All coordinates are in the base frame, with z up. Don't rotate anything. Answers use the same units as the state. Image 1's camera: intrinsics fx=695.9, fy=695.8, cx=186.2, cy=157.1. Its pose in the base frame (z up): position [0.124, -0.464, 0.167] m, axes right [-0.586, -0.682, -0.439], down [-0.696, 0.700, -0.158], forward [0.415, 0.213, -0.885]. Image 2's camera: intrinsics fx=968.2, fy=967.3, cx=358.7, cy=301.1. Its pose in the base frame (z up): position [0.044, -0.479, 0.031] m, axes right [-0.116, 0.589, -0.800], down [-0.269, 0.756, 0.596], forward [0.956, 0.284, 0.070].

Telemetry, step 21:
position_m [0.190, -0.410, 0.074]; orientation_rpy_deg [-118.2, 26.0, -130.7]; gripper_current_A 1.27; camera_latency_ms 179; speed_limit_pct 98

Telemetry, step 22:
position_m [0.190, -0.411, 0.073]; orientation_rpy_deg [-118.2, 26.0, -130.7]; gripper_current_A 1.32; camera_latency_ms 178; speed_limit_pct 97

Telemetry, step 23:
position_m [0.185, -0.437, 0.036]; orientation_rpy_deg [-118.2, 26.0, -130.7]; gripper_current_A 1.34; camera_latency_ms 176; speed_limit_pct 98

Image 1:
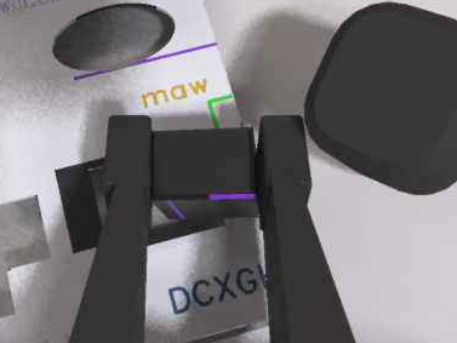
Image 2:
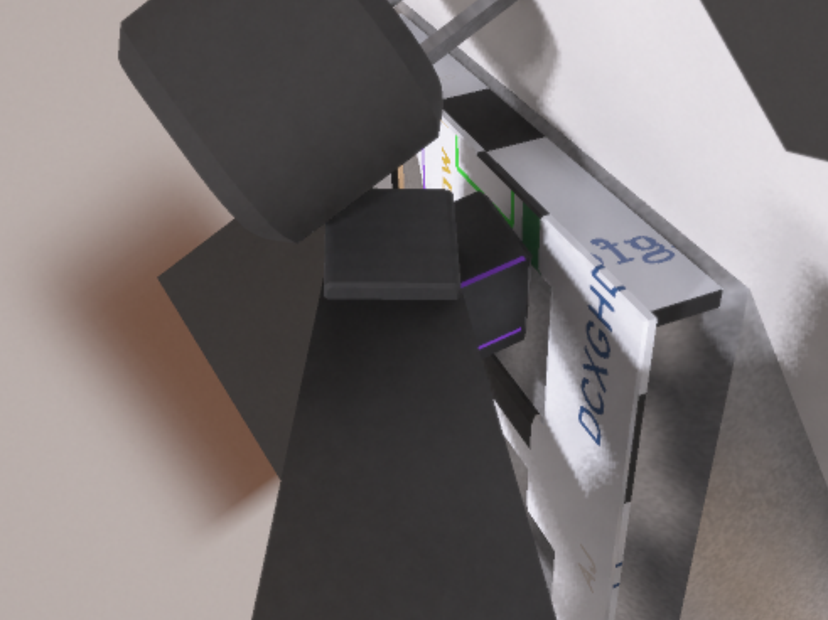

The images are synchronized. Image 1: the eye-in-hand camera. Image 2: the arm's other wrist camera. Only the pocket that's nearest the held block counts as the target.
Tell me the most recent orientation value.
[-118.2, 26.0, -130.7]

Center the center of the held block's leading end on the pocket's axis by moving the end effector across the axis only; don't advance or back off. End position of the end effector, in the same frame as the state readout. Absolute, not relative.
[0.192, -0.427, 0.042]

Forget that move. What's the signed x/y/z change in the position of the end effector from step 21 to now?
[-0.005, -0.027, -0.038]
